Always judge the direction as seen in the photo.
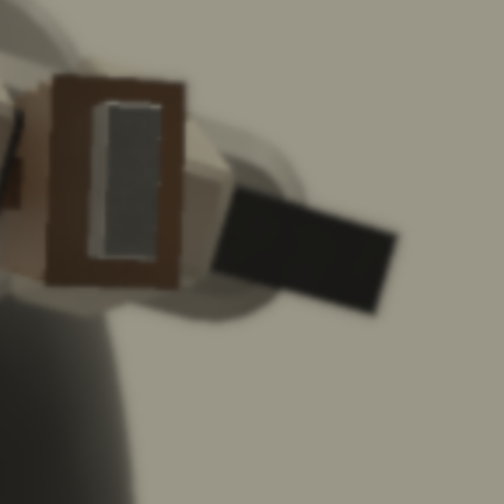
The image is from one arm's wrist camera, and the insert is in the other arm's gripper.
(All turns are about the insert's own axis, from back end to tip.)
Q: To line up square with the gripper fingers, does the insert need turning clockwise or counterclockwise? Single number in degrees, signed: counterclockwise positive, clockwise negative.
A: -13.7
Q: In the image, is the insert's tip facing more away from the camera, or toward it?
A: toward
